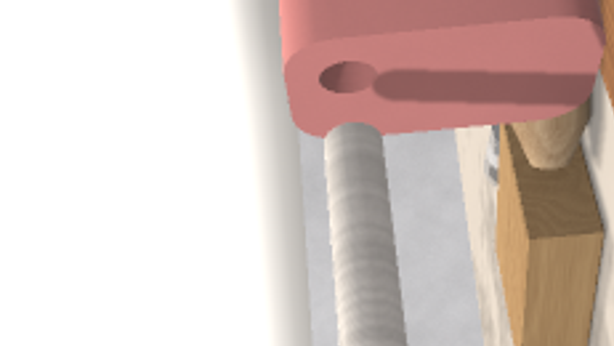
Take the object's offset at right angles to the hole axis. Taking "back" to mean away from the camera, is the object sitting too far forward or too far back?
too far forward
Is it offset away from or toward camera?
Toward
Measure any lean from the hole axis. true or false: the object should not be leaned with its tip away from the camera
true
